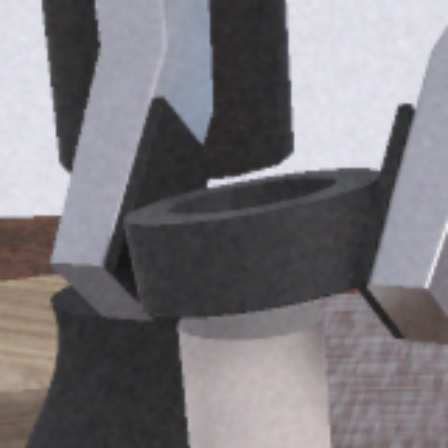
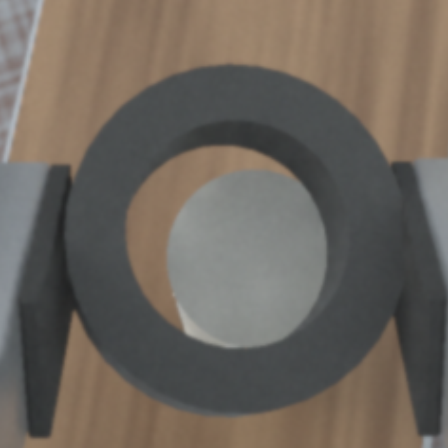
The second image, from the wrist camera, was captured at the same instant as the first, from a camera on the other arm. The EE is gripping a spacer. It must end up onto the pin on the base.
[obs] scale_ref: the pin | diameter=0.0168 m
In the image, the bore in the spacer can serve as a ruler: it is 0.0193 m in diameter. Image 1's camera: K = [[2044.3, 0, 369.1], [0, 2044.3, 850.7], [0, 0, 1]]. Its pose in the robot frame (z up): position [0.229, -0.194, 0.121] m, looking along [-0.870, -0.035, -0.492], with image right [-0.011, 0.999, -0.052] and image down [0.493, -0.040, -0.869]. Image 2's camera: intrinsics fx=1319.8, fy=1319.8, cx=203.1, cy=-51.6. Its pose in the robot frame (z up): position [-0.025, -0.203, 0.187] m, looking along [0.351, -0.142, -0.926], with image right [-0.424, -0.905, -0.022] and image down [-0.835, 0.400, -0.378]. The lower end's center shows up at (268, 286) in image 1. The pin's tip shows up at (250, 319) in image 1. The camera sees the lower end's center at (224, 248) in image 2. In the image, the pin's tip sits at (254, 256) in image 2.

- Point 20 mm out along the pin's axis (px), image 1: (235, 140)
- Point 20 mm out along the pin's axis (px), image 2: (258, 216)
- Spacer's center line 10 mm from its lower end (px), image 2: (238, 230)
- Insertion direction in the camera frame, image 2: [0.02, 0.38, 0.93]
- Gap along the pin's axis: 4 mm
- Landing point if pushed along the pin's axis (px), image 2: (224, 255)
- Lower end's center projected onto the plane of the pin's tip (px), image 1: (271, 321)

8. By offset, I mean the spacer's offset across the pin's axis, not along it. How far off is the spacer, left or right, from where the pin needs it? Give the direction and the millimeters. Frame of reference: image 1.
2 mm right

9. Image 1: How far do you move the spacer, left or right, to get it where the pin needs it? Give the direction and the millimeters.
2 mm left

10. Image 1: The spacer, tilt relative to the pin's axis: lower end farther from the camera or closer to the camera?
Closer

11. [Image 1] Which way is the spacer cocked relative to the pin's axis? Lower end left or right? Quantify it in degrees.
Right, 6°

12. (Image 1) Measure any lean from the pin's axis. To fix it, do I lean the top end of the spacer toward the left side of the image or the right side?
Right side

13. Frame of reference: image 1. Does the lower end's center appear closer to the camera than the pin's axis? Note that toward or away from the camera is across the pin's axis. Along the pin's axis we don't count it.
Yes
